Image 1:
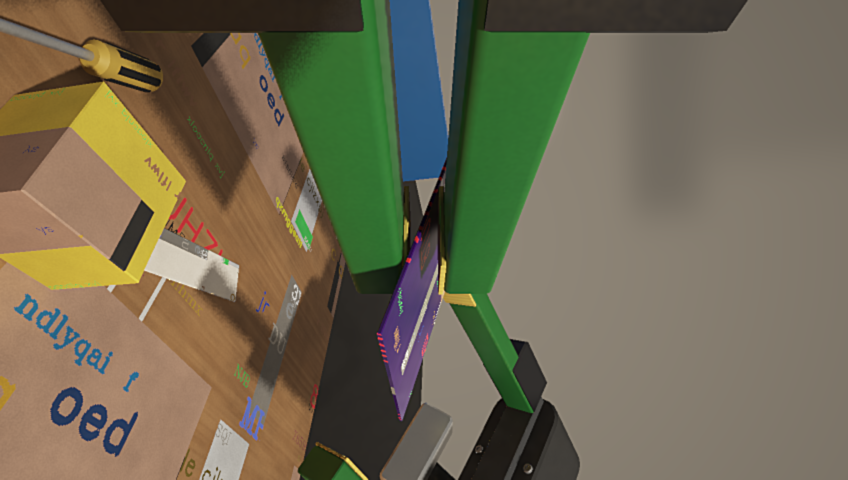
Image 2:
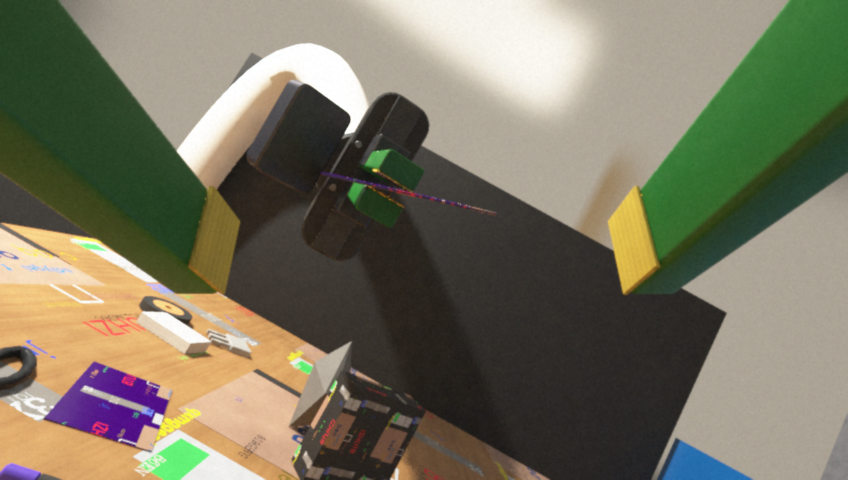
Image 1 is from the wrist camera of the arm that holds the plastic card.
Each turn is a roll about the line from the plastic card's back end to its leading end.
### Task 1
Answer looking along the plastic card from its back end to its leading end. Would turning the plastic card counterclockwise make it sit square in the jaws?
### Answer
Yes

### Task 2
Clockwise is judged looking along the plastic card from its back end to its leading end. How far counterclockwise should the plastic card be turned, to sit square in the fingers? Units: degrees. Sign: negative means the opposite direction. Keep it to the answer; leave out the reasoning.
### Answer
18

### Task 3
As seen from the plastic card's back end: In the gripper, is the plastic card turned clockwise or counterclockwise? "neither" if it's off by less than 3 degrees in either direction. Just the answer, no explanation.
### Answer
Clockwise

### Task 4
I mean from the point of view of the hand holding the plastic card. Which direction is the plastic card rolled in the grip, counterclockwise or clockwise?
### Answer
Clockwise
